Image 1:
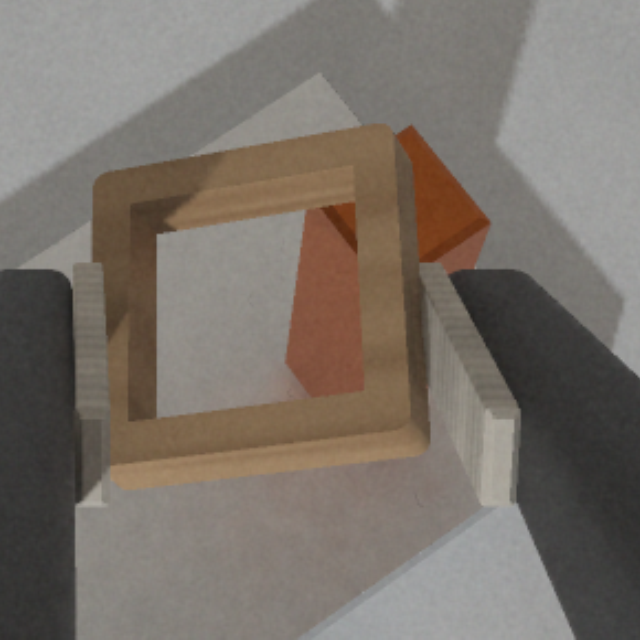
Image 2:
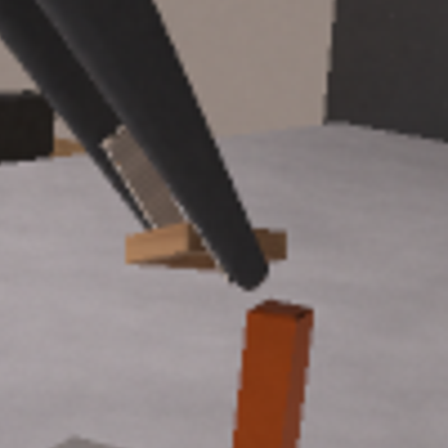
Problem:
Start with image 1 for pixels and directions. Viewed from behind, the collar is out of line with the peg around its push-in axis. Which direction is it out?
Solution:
Clockwise
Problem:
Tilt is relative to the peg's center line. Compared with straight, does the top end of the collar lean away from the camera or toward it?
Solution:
away
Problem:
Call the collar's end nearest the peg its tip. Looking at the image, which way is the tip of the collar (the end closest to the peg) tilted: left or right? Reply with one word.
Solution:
right
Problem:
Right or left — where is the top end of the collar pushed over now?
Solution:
It is pushed over to the left.
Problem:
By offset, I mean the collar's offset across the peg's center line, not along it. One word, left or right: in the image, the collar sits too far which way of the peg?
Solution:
left
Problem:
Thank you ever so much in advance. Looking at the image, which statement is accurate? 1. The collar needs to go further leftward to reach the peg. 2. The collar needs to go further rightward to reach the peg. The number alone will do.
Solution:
2
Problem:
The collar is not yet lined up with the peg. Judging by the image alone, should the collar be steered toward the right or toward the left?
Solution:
Toward the right
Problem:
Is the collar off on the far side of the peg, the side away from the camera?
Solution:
No
